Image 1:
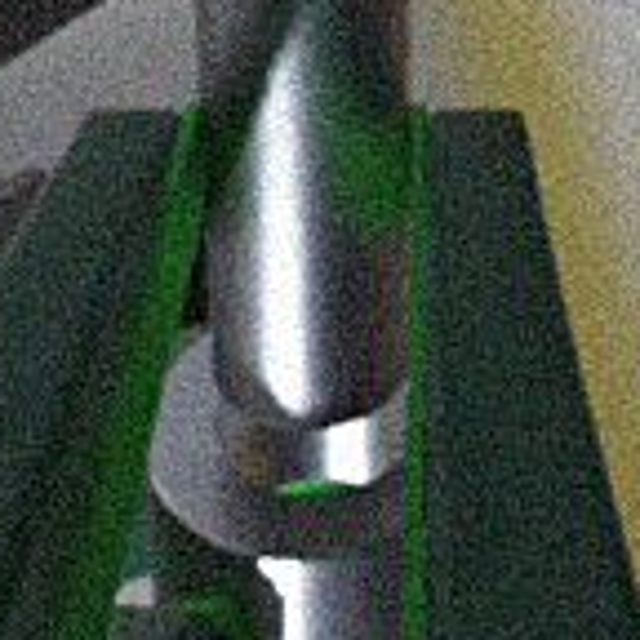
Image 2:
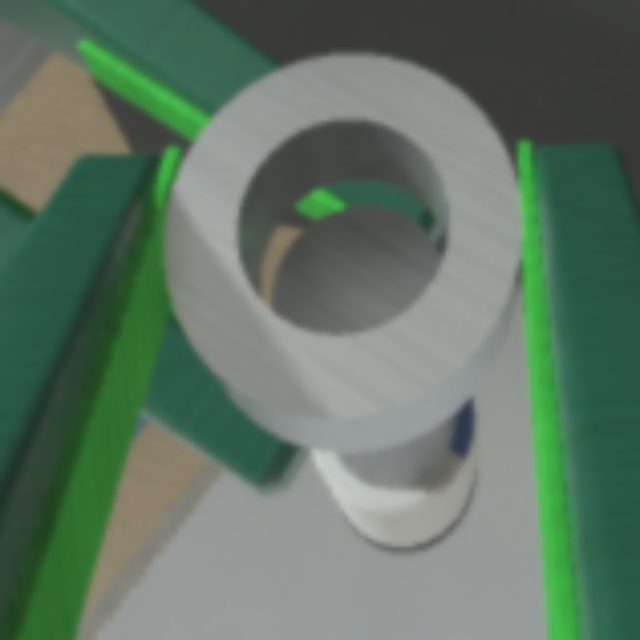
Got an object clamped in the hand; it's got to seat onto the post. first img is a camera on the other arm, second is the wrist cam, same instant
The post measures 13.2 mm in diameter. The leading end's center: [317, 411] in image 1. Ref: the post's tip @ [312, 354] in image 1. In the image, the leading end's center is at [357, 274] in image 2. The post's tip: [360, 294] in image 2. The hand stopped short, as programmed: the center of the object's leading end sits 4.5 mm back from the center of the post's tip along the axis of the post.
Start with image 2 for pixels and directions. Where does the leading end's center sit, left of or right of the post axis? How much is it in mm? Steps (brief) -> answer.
Leading end at [357, 274], post at [360, 294]
Gap along the axis ≈ 4.5 mm
Pushed straight on, it lands at [361, 291]
Its miss has a component of 1.0 px right
Scale that way ≈ 13.42 px/mm
Offset = 1.0 / 13.42 = 0.1 mm
=> Right, 0.1 mm
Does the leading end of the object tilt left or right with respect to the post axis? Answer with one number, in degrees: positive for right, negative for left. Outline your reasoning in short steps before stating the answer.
Leading end at [357, 274]
10 mm back along its center line: [346, 232]
If it were straight, that would be at [346, 232]
The difference has a component of 0.0 px left
At about 15.2 px/mm, that's 0.0 / 15.2 = 0.0 mm
Its rear end leans asin(0.0 / 10) = 0° that way
=> 0
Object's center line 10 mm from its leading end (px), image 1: [320, 531]
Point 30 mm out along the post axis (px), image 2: [323, 152]
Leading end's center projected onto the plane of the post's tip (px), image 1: [316, 355]
